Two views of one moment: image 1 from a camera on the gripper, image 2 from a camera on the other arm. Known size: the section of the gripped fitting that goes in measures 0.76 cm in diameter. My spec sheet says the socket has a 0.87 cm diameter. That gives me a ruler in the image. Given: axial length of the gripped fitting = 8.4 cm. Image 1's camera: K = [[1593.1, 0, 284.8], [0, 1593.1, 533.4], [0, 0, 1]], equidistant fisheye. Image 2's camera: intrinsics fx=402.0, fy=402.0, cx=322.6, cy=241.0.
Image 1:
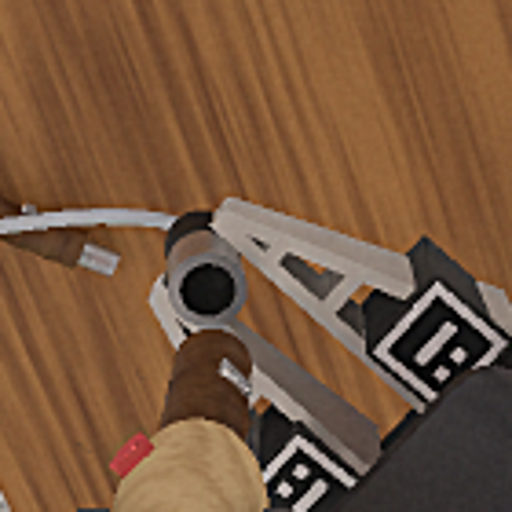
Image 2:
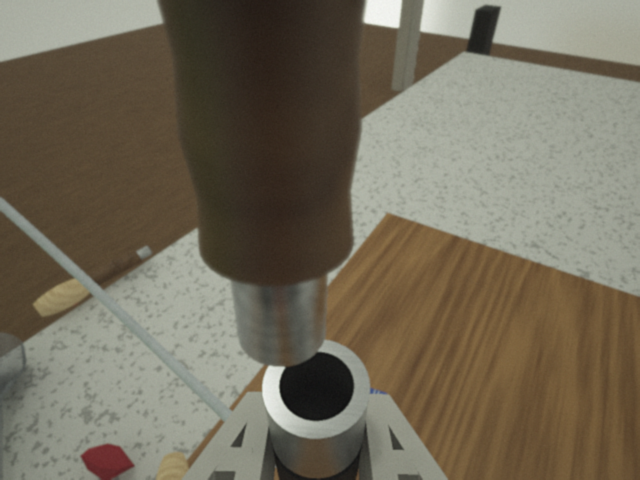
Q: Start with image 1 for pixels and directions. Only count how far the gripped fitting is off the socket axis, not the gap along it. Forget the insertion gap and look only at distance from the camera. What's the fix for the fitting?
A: Move it toward the camera.
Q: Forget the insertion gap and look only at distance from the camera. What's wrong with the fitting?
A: Too far from the camera.
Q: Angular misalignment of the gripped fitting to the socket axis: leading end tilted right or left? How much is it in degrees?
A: Right, 5°
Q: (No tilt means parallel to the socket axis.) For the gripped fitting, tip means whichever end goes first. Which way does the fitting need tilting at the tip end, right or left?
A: Left
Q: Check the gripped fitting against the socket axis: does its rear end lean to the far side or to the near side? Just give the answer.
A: Near side
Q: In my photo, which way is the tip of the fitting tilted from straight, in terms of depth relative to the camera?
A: Away from the camera
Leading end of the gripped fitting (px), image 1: (215,346)
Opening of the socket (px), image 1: (207,290)
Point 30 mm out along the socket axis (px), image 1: (218,365)
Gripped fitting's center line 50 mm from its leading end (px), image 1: (198,468)
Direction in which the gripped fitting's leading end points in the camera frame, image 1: [0.00, -0.40, 0.92]
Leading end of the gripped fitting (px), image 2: (282,333)
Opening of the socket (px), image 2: (316,383)
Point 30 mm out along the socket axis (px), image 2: (313,143)
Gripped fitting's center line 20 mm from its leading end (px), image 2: (270,96)
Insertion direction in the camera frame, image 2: [0.00, 0.76, 0.65]
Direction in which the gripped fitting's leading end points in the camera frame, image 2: [-0.02, 0.84, 0.55]
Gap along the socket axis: 13.4 mm
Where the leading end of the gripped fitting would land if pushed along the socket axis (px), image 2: (290,408)
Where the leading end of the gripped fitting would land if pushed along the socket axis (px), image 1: (210,314)
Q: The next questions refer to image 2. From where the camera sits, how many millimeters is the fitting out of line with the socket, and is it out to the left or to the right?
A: 3.1 mm, to the left
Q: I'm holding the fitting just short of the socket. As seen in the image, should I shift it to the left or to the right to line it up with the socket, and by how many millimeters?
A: To the right, 3.1 mm
